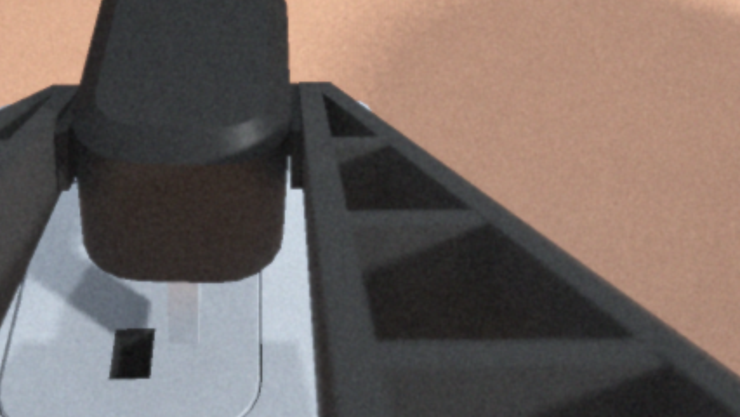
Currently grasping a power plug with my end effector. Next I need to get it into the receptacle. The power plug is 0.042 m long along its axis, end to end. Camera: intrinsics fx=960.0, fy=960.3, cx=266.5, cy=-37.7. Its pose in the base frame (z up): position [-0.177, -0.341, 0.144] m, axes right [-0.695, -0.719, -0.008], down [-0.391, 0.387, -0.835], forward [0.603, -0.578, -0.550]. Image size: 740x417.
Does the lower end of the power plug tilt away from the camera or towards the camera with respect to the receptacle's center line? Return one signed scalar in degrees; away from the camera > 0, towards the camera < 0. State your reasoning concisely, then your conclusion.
If it were straight, the power plug would be seen about 40° from end-on
It's seen about 41° from end-on
Its top leans 41 - 40 = 1° away from the camera, so its lower end points towards the camera
Answer: -1
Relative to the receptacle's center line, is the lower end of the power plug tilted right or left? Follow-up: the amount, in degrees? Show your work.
Lower end at x=190, y=263
30 mm back along its center line: x=189, y=107
If it were straight, that would be at x=178, y=111
The difference has a component of 10.8 px right
At about 7.64 px/mm, that's 10.8 / 7.64 = 1.4 mm
Its top leans asin(1.4 / 30) = 3° that way, so its lower end points left
Answer: 3 deg left
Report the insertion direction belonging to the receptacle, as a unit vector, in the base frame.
[0.00, 0.00, -1.00]
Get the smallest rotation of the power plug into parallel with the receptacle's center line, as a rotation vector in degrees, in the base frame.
[-3, 1, 0]
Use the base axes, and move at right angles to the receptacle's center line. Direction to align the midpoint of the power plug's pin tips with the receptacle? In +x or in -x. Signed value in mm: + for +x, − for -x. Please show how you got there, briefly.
Move right ≈ -7.8 mm, along [-0.56, -0.83, 0.00]
Move away from the camera ≈ 1.3 mm, along [0.83, -0.56, 0.00]
x: -7.8 × -0.56 + 1.3 × 0.83 = 5.4 mm
Answer: +5.4
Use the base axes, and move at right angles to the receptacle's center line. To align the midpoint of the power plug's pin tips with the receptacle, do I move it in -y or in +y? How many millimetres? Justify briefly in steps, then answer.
Move right ≈ -7.8 mm, along [-0.56, -0.83, 0.00]
Move away from the camera ≈ 1.3 mm, along [0.83, -0.56, 0.00]
y: -7.8 × -0.83 + 1.3 × -0.56 = 5.7 mm
Answer: 5.7 mm +y
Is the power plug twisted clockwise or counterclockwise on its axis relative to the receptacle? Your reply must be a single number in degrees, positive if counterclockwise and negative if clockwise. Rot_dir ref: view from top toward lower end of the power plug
-1
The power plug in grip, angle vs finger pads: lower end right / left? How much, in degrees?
3 deg left
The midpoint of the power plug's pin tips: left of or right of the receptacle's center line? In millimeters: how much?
7.8 mm right
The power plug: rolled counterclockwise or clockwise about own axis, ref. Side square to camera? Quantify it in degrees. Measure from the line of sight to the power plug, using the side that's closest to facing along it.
4 deg clockwise
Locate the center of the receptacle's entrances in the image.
x=140, y=288
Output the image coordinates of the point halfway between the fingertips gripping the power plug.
x=191, y=109
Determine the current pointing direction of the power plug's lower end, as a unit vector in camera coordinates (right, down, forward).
[-0.04, 0.85, 0.53]
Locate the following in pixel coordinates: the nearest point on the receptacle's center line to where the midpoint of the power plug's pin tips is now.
x=137, y=263
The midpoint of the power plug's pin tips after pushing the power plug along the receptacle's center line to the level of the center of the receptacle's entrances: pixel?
x=192, y=288
